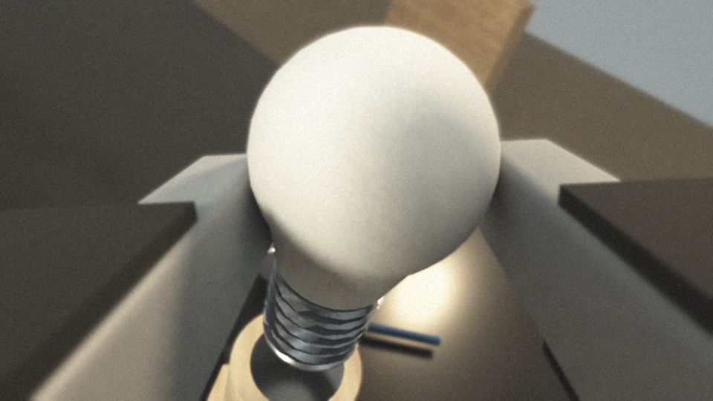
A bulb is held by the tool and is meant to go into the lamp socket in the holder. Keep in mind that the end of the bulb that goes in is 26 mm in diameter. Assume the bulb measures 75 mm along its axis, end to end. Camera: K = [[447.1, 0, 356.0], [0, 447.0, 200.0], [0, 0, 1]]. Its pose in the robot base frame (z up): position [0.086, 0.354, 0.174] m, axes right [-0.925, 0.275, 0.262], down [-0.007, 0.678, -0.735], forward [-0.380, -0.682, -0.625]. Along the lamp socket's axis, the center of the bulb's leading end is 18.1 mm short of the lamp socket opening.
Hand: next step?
It's lined up and straight, so push it straight in.
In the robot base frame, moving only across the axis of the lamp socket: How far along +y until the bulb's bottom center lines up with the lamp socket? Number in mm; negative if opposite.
0
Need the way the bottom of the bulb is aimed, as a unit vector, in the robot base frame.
[0.00, 0.00, -1.00]
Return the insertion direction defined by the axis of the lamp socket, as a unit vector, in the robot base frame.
[0.00, 0.00, -1.00]
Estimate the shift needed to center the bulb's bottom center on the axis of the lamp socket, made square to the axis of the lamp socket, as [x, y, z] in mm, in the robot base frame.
[0.2, -0.1, 0.0]
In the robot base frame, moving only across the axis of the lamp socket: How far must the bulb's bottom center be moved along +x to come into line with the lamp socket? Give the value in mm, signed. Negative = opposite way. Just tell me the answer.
0
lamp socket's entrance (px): x=298, y=362
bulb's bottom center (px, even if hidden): x=312, y=325
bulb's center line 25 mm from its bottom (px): x=334, y=262
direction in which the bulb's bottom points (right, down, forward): [-0.26, 0.73, 0.63]
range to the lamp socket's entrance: 13.3 cm
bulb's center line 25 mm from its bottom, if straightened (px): x=335, y=261
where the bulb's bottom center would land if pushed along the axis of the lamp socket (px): x=299, y=362
